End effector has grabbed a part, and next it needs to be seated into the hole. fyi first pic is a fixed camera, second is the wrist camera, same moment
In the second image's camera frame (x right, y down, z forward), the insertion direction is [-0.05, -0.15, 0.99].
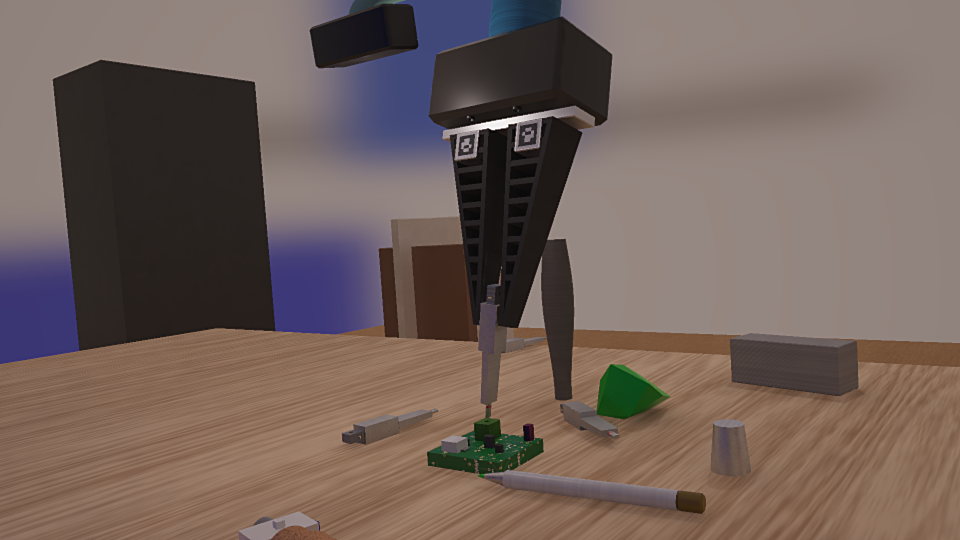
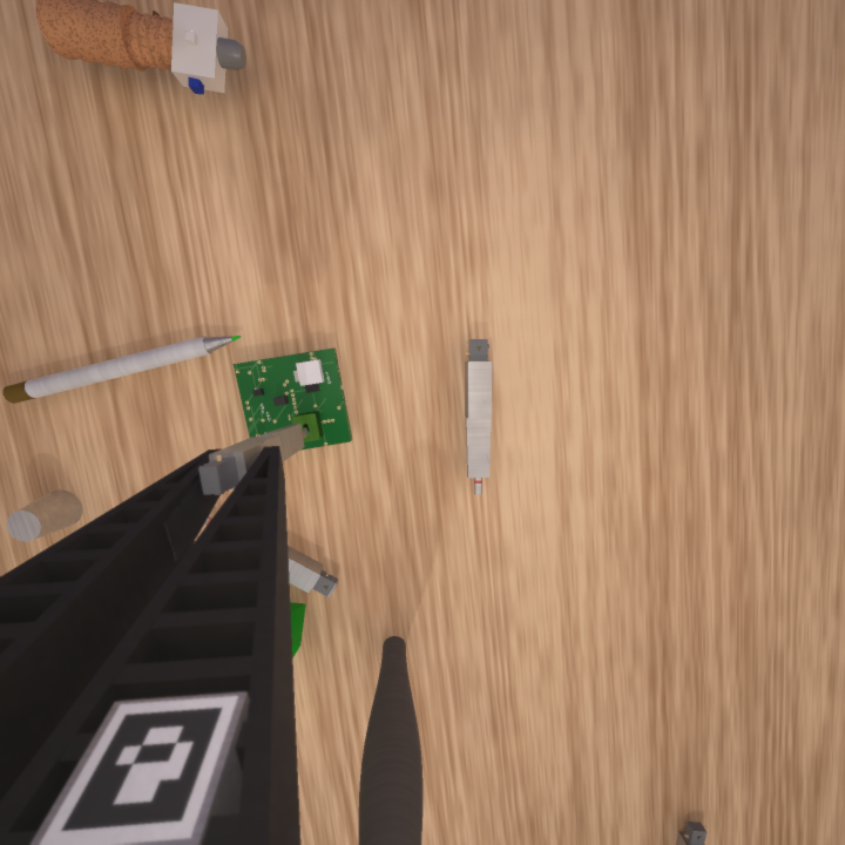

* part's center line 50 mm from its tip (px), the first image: [493, 331]

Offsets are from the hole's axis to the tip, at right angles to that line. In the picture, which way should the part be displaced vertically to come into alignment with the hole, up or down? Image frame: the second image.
Up

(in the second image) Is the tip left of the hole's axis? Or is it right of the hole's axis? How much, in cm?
right, 0.02 cm

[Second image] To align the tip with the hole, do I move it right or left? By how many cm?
left, 0.02 cm
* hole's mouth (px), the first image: [486, 421]
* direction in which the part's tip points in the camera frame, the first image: [-0.06, 0.99, 0.15]

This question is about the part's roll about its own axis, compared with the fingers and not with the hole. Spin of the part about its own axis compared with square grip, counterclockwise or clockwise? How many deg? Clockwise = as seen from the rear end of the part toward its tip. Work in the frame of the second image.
Can't tell exactly from this view: probably between 14° clockwise and 19° counterclockwise. A closer look or another angle would help.
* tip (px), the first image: [487, 417]
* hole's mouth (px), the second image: [306, 428]
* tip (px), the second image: [305, 431]
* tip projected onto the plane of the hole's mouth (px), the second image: [306, 431]
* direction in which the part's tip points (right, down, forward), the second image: [0.10, -0.16, 0.98]

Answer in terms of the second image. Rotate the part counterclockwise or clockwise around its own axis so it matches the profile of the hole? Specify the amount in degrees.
Hard to tell from this view: probably between 22° clockwise and 11° counterclockwise. I'd look again from closer, or from another side.
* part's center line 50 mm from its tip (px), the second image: [253, 458]
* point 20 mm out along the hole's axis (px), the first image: [484, 386]
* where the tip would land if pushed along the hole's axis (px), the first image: [488, 420]

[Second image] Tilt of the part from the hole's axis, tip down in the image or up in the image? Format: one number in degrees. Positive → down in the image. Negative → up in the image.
-1
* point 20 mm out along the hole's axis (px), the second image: [296, 436]

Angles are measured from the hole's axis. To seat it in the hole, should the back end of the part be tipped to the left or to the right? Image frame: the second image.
right
